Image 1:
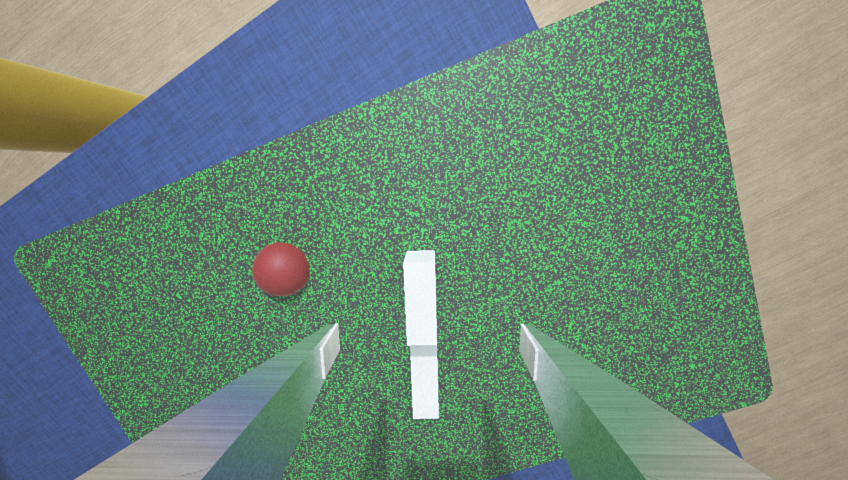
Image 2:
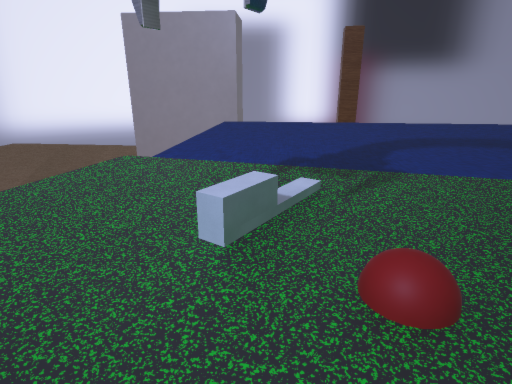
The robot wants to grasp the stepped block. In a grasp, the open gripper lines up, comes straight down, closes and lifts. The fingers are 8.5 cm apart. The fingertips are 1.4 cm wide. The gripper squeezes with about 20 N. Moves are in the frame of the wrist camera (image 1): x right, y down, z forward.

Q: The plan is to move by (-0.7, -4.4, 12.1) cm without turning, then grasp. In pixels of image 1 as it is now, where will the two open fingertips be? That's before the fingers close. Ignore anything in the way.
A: (368, 241) and (468, 241)

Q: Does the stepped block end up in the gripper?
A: No
